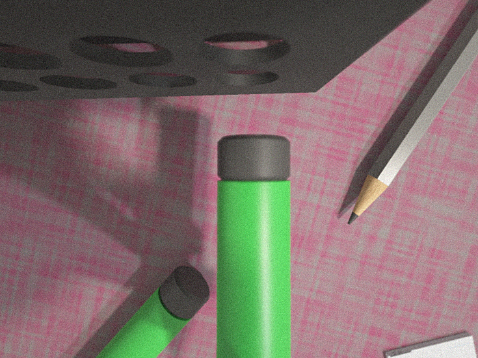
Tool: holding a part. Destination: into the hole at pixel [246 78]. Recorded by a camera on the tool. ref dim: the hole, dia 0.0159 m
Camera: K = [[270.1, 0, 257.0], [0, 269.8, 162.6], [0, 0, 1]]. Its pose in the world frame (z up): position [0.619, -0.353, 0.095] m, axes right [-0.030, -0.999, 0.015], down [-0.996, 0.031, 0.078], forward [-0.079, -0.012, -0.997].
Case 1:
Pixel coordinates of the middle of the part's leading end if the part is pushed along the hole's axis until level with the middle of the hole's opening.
(251, 66)
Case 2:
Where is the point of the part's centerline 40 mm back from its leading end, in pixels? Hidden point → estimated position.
(253, 331)
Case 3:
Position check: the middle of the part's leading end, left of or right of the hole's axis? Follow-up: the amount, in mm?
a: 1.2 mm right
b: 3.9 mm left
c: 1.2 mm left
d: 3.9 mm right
a
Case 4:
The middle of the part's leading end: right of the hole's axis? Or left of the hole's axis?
right
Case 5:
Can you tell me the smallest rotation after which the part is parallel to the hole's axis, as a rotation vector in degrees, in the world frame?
[0, -5, 2]
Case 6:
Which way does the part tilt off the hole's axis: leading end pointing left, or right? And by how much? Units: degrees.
right, 1.9°
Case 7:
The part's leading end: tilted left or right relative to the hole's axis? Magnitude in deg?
right, 1.9°
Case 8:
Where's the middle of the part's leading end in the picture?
(253, 137)
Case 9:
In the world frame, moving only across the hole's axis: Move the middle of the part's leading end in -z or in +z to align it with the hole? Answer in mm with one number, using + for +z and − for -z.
-10.3
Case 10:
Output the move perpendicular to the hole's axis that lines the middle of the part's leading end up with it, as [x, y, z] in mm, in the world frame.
[0.0, 1.3, -10.3]
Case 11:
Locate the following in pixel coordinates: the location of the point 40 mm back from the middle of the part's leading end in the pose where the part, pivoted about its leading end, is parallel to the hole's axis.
(259, 319)
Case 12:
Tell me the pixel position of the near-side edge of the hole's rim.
(246, 70)
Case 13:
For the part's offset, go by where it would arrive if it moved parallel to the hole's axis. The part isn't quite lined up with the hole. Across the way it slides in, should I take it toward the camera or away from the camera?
away
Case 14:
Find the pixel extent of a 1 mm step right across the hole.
4.1
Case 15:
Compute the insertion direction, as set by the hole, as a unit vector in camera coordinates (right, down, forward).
[-0.03, -1.00, -0.08]
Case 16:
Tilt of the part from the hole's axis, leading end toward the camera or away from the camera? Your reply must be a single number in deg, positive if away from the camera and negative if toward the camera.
+5.5
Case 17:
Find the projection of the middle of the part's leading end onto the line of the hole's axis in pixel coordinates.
(248, 138)
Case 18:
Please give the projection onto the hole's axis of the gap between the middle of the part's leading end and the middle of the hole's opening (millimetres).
14.5 mm
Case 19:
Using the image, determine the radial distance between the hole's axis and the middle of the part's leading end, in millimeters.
10.3 mm
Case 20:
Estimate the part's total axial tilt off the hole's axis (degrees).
5.8°
